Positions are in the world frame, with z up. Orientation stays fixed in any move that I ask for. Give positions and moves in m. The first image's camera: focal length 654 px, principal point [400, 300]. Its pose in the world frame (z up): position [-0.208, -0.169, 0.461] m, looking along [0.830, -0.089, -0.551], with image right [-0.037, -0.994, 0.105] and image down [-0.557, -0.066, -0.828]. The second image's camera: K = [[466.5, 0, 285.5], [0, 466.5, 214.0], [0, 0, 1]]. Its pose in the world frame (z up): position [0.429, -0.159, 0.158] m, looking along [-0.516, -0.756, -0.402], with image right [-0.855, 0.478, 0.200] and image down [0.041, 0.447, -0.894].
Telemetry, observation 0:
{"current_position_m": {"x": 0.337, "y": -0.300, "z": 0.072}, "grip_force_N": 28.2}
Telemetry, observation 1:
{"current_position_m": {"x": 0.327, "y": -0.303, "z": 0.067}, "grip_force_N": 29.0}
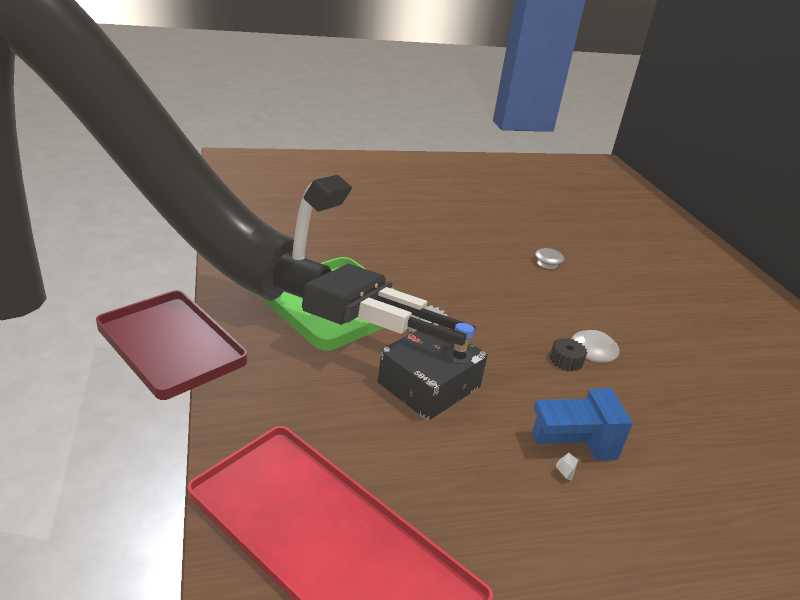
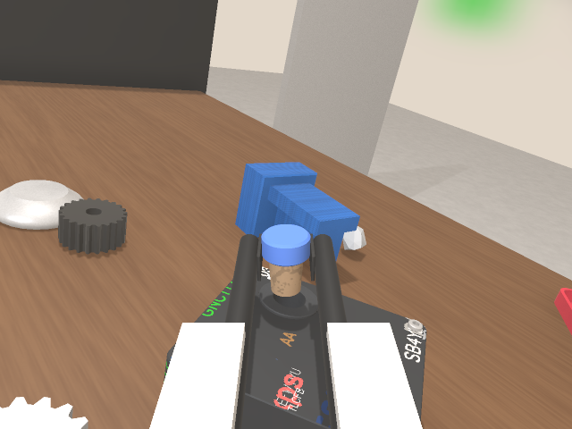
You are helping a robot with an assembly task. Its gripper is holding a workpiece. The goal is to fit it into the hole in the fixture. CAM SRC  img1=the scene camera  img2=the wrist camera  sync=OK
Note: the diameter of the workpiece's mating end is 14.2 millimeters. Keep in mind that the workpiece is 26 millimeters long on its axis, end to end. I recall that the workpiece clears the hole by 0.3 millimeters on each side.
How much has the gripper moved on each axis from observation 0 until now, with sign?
{"x": -0.010, "y": -0.003, "z": -0.005}
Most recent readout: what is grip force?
29.0 N
